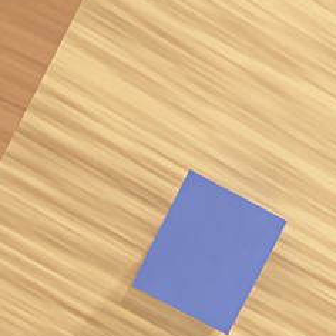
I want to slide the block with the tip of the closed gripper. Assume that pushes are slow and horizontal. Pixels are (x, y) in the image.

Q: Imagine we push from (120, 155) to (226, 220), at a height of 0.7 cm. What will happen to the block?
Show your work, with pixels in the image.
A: In the image, it goes mostly right.
The center of mass is at (216, 251). Projected to the push's height, it's at (221, 250).
The push's line passes above the center of mass.
Pushing right, above the center of mass, turns it clockwise.
Answer: It slides, and turns clockwise by about 50° (seen from above).
